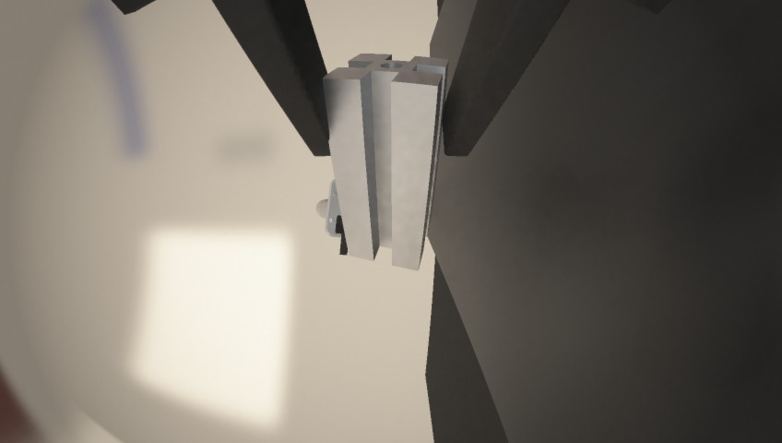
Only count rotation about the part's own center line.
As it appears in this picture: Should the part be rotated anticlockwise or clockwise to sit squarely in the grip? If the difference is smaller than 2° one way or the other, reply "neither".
Anticlockwise
